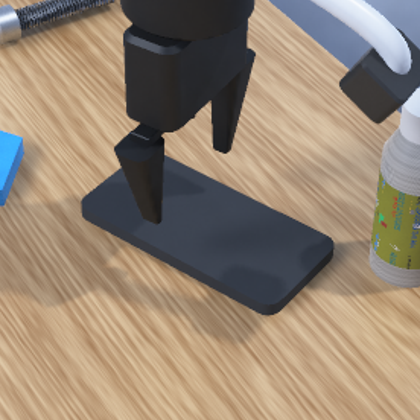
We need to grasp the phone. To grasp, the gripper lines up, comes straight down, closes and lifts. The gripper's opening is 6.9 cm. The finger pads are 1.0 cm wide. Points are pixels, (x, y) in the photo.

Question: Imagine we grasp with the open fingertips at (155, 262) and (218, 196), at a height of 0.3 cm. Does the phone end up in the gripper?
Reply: No.
